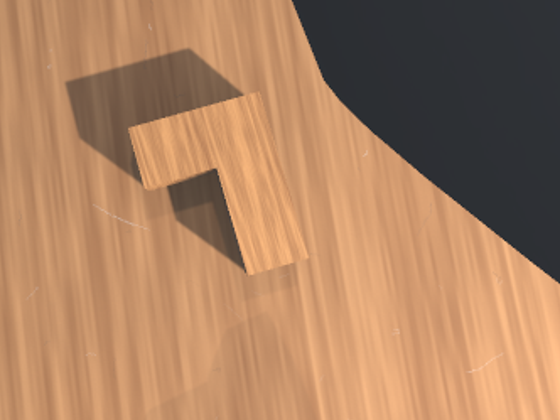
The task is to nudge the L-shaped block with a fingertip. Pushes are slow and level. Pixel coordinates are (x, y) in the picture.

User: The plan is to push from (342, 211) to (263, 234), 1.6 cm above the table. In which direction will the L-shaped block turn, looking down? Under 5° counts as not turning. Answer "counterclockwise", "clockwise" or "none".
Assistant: clockwise
